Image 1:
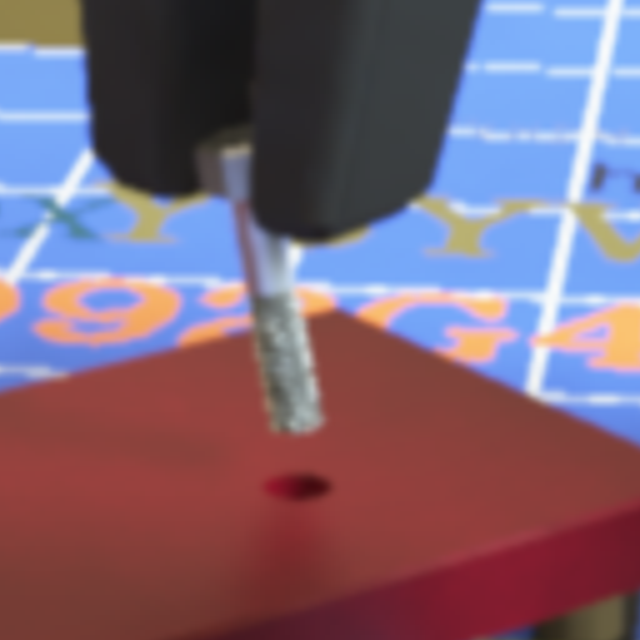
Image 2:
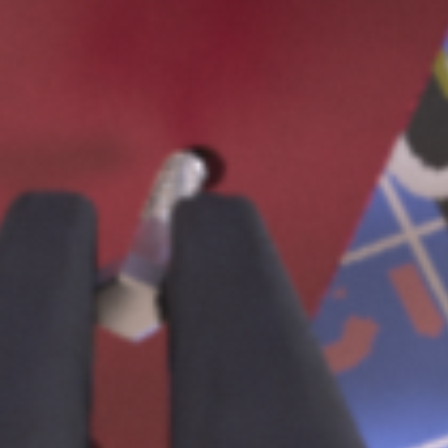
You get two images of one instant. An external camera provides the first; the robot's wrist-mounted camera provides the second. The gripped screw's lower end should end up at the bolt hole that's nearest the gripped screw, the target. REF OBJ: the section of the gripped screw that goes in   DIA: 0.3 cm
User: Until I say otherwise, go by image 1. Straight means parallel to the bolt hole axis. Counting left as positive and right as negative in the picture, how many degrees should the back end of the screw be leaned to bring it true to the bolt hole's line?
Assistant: -10°

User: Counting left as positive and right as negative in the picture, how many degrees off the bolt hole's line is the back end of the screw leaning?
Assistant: 10°

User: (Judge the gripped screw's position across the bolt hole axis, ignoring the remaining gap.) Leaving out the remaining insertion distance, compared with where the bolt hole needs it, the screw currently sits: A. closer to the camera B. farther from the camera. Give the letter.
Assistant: B

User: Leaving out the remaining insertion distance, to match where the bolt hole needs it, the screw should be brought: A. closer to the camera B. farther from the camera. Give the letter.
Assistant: A

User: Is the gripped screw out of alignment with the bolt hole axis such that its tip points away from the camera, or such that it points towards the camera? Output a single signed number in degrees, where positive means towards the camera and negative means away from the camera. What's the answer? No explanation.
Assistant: 1

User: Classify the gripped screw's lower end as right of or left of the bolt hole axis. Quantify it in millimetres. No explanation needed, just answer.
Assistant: Left, 0.1 mm

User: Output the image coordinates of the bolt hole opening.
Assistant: (297, 486)

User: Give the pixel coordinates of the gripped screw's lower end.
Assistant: (296, 425)

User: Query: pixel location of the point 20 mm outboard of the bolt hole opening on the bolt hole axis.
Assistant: (298, 148)

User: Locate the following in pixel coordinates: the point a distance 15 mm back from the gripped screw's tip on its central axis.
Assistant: (249, 175)

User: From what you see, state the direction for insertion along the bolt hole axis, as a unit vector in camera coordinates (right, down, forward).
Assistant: [-0.01, 0.96, 0.30]

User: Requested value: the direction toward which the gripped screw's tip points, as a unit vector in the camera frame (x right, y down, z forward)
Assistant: [0.17, 0.95, 0.27]

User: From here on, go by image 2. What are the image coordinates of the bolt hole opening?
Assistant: (199, 168)

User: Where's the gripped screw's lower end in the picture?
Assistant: (183, 170)

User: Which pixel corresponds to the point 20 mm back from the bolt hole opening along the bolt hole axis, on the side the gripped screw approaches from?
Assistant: (182, 313)

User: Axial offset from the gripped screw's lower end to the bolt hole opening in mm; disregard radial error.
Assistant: 3.0 mm

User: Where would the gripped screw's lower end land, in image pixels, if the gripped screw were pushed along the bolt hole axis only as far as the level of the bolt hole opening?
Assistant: (185, 150)

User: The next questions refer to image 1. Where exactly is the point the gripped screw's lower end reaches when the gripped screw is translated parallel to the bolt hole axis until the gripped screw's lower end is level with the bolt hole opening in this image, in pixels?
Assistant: (296, 474)

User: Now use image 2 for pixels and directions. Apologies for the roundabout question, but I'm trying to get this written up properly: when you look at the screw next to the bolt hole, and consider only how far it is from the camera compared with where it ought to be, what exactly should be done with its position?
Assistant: Move it farther from the camera
